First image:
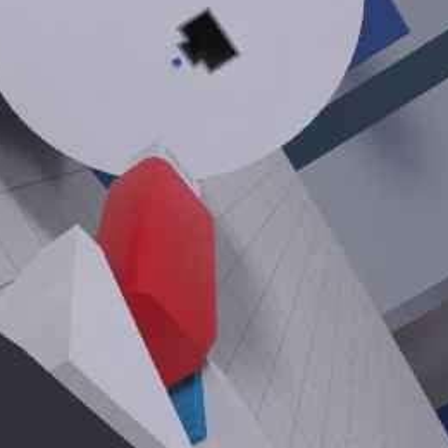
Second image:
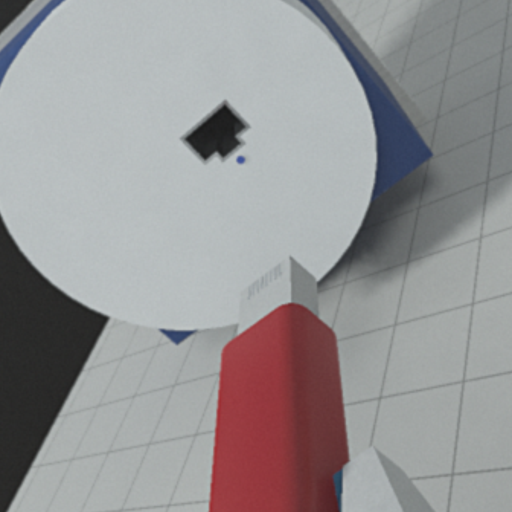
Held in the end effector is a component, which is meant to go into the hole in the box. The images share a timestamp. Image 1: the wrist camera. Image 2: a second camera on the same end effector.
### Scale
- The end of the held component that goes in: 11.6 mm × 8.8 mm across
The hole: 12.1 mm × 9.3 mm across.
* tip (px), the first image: (165, 171)
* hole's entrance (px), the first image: (208, 41)
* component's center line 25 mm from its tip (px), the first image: (158, 235)
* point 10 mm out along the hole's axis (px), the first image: (212, 56)
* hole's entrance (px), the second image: (215, 132)
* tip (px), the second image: (277, 284)
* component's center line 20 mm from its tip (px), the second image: (278, 367)
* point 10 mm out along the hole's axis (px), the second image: (215, 151)
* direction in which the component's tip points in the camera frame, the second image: [0.06, -0.54, 0.84]
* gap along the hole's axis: 45.1 mm
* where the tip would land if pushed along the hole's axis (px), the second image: (260, 173)
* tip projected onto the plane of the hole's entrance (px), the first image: (159, 79)
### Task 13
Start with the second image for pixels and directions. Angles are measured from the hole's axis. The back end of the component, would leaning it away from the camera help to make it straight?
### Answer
No
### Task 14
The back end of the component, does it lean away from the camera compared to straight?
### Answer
Yes
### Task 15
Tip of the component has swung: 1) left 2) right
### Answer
2
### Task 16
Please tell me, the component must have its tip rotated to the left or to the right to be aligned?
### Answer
To the left.
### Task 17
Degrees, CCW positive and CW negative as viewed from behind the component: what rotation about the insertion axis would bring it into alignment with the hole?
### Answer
-4°
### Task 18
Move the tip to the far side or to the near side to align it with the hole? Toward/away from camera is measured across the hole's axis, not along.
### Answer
near side
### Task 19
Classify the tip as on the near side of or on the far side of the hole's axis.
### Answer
far side
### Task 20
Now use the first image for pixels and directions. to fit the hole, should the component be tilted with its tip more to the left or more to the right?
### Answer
left
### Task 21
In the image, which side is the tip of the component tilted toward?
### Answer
Right
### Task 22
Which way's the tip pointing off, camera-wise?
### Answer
Away from the camera.
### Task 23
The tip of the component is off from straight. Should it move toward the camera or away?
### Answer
toward
